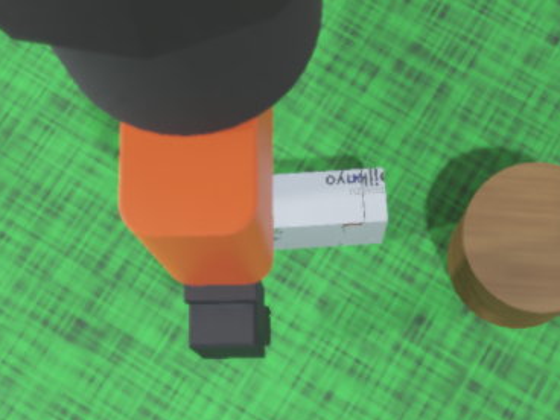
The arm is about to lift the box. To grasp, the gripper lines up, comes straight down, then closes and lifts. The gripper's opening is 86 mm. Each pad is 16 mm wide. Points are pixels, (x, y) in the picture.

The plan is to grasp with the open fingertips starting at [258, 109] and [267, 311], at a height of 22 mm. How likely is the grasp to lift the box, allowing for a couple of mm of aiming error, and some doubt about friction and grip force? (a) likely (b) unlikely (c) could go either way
a
